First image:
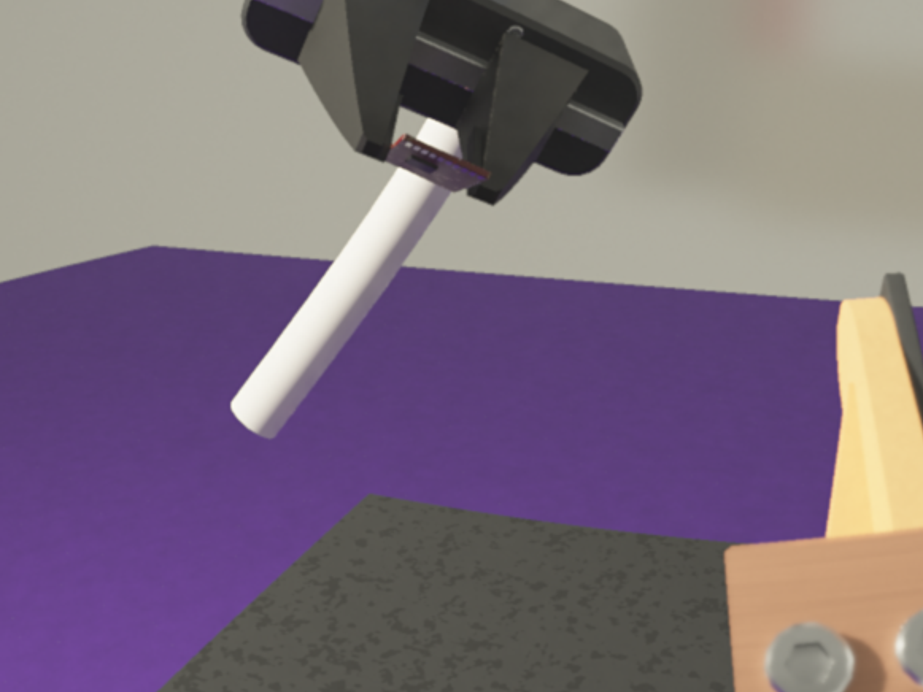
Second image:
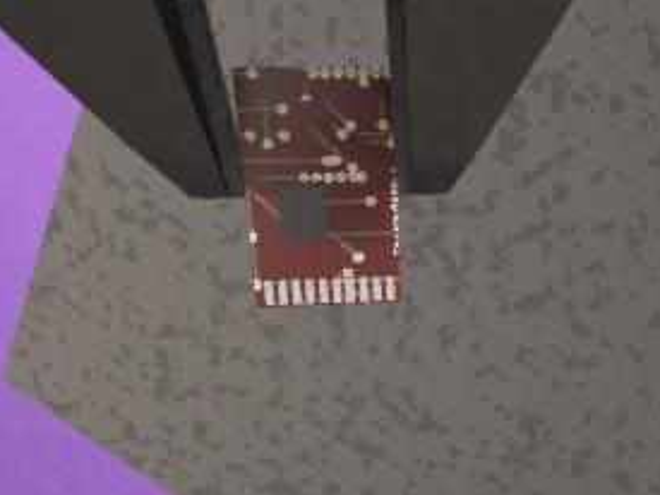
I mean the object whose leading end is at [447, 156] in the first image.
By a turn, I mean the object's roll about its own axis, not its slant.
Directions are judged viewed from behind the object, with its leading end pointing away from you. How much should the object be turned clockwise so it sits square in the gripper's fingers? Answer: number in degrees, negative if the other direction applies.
3
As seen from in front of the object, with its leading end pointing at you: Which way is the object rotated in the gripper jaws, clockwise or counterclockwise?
clockwise
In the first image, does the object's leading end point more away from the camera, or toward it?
toward
